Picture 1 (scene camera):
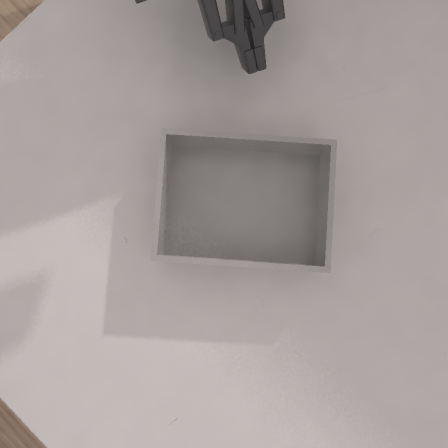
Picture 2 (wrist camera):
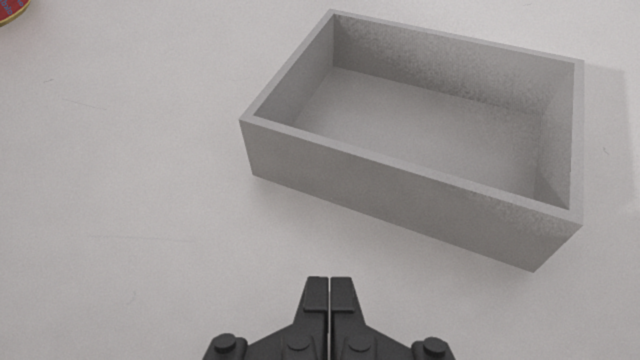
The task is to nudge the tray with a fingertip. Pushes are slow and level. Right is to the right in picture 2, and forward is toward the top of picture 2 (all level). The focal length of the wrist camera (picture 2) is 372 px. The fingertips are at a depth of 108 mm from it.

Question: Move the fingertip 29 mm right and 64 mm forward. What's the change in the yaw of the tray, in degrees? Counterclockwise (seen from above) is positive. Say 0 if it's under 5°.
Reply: 0
